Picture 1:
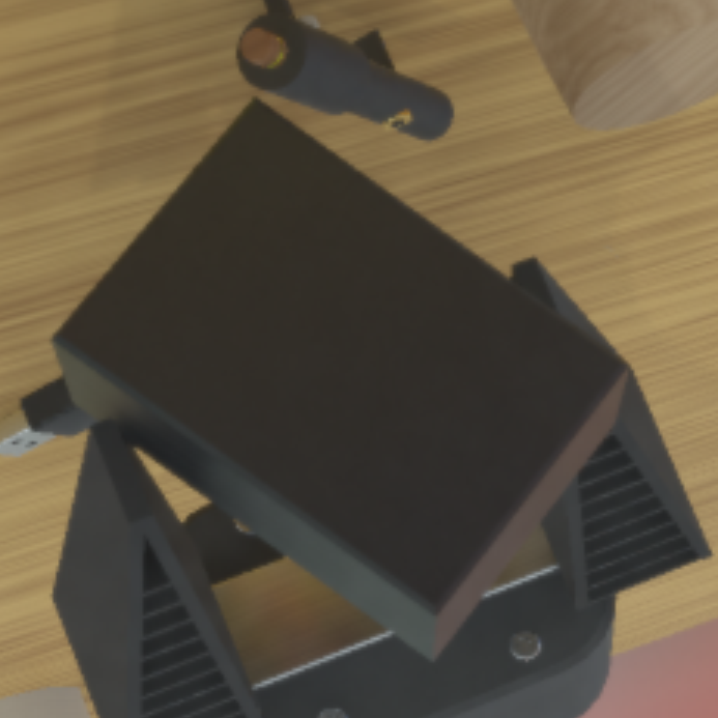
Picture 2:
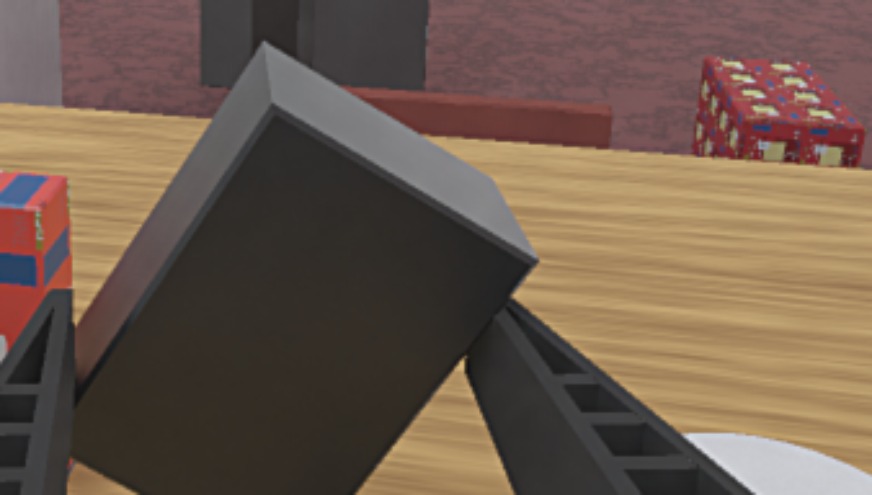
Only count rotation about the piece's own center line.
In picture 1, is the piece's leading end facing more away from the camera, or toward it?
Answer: Toward

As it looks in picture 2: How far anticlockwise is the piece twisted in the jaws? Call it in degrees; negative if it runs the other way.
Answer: -32

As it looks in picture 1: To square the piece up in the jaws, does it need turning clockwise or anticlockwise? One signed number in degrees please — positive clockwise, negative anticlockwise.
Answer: 32

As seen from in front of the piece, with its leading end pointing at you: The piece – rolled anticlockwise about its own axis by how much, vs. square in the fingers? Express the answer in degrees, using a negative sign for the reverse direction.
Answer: 32
